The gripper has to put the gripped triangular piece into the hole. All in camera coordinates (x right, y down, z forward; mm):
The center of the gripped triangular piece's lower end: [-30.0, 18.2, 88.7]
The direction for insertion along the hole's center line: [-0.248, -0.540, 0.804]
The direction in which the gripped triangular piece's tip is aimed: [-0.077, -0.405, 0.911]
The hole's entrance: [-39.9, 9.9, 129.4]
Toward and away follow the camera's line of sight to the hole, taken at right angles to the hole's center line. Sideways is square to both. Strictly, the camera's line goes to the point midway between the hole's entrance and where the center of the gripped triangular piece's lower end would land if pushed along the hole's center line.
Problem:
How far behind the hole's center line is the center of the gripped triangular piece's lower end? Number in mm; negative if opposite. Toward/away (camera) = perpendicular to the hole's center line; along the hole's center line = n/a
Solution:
-16

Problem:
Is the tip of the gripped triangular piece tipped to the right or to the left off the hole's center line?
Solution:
right

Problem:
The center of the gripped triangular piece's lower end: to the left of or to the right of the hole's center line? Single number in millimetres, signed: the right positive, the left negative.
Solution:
-3

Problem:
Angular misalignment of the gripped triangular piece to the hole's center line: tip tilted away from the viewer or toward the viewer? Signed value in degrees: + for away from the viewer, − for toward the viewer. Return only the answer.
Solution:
8
